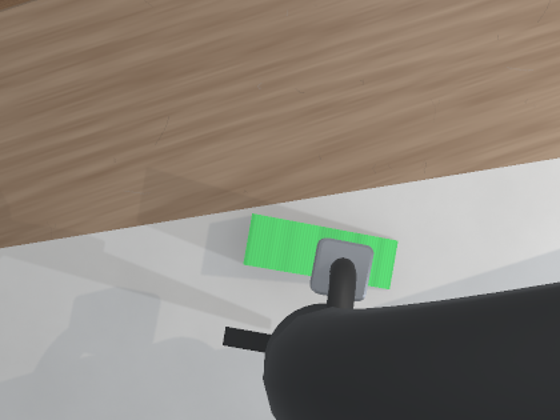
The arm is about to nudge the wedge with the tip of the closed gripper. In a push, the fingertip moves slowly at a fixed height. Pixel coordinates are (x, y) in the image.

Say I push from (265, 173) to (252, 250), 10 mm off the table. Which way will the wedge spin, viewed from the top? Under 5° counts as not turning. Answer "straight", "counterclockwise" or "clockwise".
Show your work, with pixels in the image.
In the image, it goes mostly down.
The center of mass is at (301, 248).
The push's line passes left of the center of mass.
Pushing down, left of the center of mass, turns it counterclockwise.
Answer: counterclockwise
